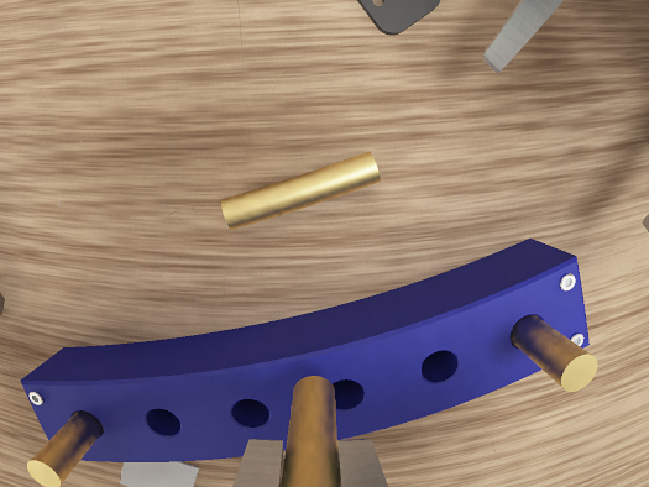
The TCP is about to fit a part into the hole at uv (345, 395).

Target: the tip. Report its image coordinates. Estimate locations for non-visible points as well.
[314, 392]
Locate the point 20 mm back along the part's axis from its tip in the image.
[312, 438]
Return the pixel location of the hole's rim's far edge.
[346, 410]
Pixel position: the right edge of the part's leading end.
[334, 391]
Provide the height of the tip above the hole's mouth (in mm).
10.1
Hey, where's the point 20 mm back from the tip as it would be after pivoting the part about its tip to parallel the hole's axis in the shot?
[314, 438]
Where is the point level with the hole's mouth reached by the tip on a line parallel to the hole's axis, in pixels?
[313, 373]
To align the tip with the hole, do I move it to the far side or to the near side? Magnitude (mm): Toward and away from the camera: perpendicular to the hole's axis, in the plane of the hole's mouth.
8.2 mm to the far side
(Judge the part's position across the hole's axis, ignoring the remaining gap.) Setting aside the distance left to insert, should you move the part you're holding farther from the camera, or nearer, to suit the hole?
Farther
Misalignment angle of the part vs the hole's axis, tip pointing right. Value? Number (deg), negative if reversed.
1
